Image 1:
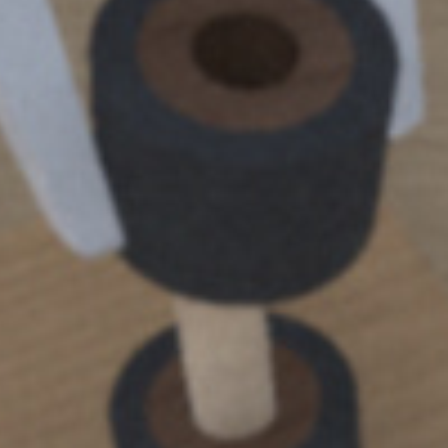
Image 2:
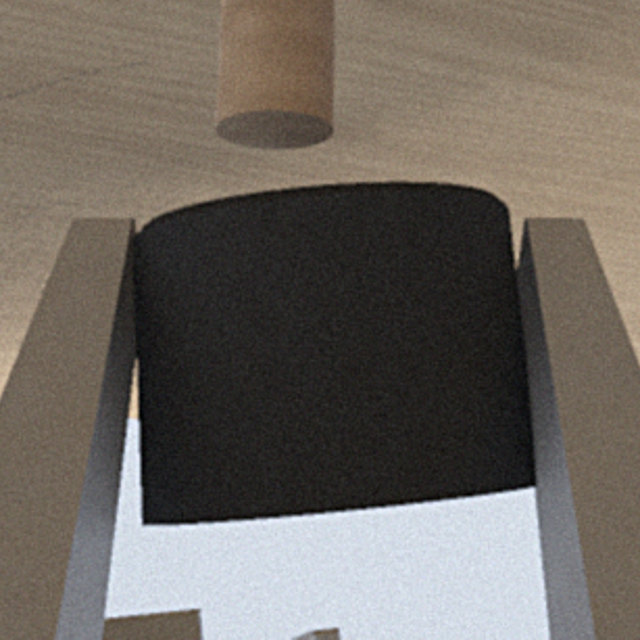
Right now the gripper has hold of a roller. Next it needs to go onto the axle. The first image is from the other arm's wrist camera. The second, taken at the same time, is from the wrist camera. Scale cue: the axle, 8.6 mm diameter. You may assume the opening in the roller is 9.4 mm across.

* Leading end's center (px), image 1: [236, 201]
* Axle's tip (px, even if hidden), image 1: [214, 270]
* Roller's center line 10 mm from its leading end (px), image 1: [241, 125]
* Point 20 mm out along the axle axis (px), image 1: [191, 111]
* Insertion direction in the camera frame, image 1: [0.04, 0.59, 0.81]
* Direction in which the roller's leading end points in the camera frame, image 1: [-0.10, 0.53, 0.84]
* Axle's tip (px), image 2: [274, 130]
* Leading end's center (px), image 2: [322, 217]
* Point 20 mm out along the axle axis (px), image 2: [267, 415]
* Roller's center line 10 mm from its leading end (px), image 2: [332, 363]
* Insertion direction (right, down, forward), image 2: [-0.02, -0.91, 0.41]
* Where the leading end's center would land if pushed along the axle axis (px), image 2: [323, 126]
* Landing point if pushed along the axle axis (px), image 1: [243, 251]
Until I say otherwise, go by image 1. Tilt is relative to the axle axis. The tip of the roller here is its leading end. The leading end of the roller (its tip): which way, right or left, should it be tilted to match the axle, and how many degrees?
Right, 7°
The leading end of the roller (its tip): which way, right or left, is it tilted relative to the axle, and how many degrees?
Left, 7°
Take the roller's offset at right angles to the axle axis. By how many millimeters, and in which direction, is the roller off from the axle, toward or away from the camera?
2.0 mm away from the camera
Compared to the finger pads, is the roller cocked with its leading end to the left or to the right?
Left
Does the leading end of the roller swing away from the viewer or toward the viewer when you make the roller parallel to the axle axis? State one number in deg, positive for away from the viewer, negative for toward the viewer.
-5
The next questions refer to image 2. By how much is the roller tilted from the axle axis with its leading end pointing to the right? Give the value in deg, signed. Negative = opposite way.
-5
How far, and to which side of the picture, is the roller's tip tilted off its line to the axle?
5° to the left
